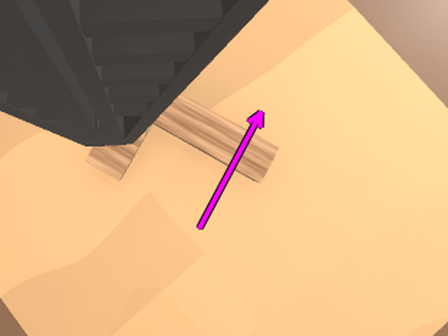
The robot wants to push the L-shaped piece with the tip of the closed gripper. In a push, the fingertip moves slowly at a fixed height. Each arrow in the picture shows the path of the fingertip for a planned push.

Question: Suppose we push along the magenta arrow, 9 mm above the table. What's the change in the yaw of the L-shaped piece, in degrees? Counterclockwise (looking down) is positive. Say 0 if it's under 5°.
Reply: 39
